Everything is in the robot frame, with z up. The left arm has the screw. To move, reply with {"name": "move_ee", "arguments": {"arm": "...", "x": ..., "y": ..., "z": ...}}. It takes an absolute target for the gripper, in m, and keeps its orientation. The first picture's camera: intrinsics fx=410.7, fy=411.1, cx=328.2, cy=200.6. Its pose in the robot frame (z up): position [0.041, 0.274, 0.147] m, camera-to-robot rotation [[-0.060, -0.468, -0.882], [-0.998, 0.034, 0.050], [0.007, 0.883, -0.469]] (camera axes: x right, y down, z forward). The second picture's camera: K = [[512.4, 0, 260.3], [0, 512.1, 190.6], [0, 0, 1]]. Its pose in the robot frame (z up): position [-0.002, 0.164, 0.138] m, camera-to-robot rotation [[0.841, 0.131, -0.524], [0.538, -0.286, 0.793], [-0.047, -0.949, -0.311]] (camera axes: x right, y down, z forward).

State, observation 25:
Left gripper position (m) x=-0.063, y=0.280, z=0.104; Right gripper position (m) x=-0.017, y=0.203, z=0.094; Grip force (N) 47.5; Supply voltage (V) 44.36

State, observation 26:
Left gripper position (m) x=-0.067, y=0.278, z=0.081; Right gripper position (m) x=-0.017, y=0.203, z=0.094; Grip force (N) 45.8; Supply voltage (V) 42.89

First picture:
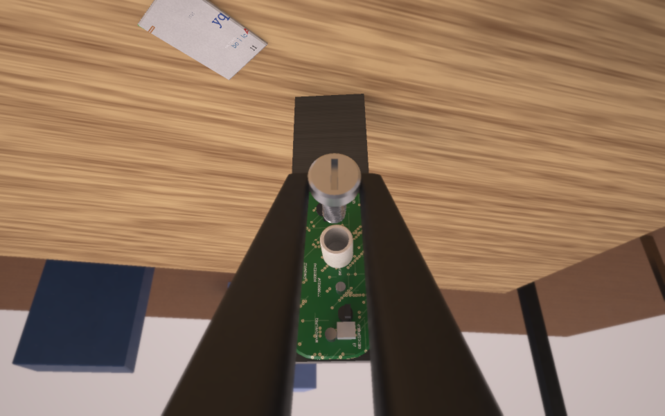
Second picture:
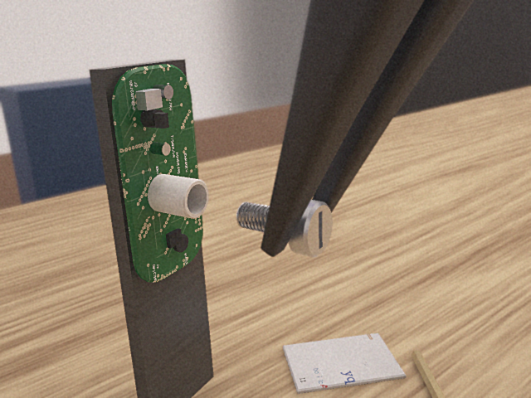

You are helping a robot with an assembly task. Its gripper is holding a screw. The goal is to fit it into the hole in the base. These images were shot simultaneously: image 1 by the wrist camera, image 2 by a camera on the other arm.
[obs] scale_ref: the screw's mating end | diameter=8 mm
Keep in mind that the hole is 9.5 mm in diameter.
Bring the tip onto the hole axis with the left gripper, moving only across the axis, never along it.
{"name": "move_ee", "arguments": {"arm": "left", "x": -0.067, "y": 0.278, "z": 0.083}}
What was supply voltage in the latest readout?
42.89 V
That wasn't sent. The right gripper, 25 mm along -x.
{"name": "move_ee", "arguments": {"arm": "right", "x": -0.042, "y": 0.203, "z": 0.094}}
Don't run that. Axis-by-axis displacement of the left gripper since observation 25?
x=-0.004, y=-0.002, z=-0.023
